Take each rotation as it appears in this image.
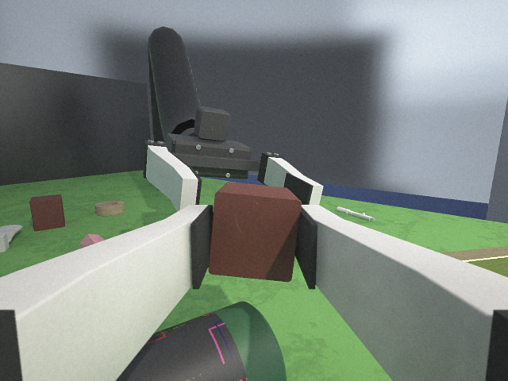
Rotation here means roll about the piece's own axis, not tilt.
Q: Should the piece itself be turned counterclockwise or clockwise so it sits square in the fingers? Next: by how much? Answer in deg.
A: Counterclockwise, 6°
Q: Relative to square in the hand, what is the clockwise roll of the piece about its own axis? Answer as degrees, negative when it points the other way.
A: +6
